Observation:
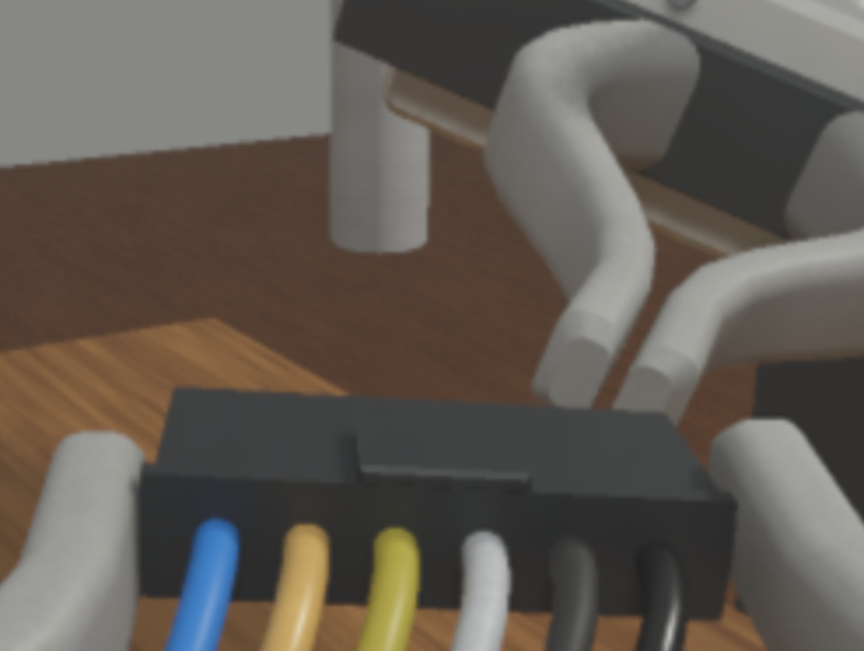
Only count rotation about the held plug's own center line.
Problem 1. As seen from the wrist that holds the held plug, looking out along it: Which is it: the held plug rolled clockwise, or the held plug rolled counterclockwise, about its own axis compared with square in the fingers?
clockwise
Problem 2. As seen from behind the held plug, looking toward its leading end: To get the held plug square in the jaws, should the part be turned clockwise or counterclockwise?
counterclockwise
